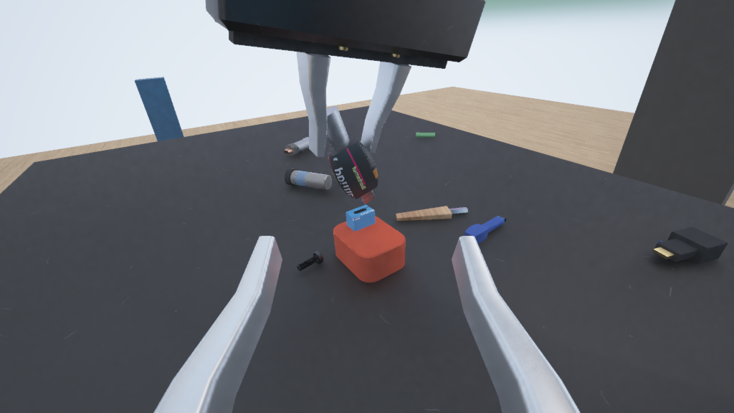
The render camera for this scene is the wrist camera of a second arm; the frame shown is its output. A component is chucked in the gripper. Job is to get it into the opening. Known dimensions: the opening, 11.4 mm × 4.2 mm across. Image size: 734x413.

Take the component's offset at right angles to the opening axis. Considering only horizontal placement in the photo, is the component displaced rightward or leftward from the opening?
It's displaced rightward.

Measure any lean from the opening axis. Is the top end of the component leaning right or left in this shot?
Left.

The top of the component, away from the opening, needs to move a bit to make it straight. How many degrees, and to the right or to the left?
19° to the right

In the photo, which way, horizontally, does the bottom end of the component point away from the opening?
Right

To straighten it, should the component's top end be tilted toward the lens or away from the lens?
Away from the lens, 11 degrees.

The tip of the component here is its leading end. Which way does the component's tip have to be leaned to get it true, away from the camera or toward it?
Toward

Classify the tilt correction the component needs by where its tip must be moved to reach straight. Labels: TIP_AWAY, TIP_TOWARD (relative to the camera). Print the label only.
TIP_TOWARD
